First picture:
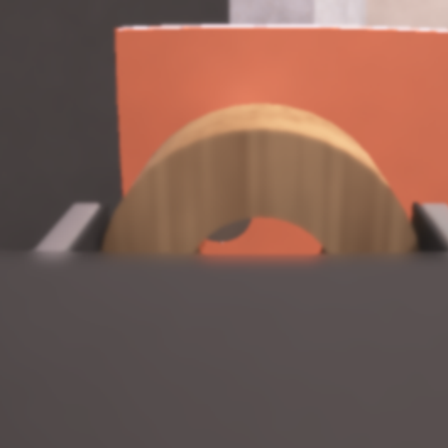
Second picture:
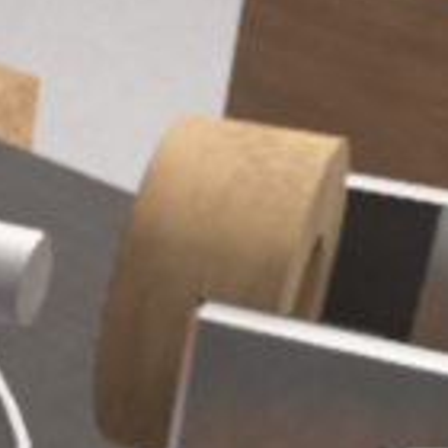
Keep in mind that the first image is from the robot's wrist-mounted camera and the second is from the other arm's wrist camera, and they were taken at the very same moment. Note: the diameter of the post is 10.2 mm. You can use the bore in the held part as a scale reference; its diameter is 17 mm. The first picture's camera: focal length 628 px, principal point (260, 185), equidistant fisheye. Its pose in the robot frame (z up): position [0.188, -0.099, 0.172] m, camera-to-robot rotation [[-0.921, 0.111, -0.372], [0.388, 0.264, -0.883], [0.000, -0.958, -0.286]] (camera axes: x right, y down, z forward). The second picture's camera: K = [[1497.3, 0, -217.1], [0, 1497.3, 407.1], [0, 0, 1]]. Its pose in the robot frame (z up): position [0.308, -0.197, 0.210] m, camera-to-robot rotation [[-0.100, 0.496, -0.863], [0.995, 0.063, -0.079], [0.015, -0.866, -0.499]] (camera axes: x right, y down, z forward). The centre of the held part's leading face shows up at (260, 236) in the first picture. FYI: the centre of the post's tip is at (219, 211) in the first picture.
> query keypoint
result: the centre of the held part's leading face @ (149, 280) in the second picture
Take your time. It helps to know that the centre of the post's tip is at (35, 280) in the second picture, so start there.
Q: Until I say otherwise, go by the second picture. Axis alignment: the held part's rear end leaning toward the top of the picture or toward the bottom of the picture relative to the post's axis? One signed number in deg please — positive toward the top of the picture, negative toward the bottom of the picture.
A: 0
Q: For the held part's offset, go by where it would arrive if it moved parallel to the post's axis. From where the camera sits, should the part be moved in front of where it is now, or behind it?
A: in front
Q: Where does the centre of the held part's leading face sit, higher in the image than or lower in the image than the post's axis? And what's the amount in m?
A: 0.0026 m higher
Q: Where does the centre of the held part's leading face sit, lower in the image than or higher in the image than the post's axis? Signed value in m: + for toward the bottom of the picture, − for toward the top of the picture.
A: -0.0026
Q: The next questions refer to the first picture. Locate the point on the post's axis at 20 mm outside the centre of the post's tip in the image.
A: (209, 264)
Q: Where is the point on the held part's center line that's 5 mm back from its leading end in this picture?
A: (260, 251)
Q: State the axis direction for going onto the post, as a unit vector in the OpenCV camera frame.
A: [0.00, -0.29, 0.96]
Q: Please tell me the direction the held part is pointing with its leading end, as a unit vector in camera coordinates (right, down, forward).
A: [0.00, -0.29, 0.96]
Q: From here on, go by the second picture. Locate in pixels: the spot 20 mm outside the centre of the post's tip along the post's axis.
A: (219, 322)
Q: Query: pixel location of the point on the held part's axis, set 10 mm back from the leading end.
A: (242, 300)
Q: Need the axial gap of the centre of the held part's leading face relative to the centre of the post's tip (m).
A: 0.0108
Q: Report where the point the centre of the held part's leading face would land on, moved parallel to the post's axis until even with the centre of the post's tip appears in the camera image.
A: (54, 259)
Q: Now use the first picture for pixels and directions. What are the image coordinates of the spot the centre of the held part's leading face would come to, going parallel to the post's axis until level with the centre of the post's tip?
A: (260, 210)
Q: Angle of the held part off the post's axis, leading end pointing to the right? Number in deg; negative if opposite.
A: 0
